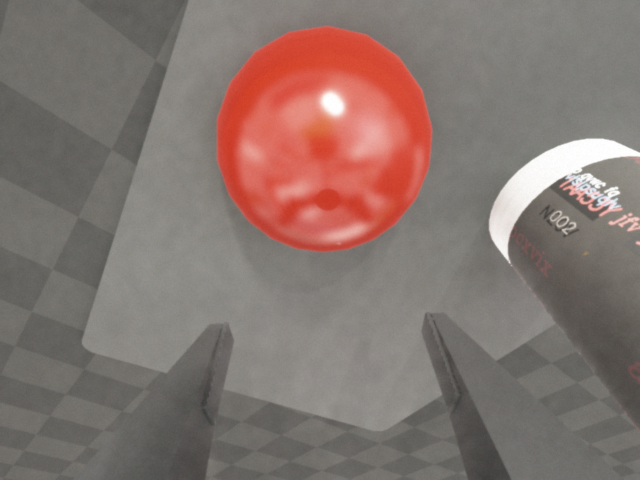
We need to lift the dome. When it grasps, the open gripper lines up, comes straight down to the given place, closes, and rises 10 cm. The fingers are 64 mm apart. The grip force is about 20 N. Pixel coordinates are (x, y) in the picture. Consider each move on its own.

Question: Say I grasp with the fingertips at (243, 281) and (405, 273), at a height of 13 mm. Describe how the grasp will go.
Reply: The fingers miss it, and close on air.

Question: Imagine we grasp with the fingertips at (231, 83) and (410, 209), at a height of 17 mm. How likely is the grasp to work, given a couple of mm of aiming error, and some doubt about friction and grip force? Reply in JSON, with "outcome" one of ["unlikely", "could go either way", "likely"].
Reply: {"outcome": "could go either way"}
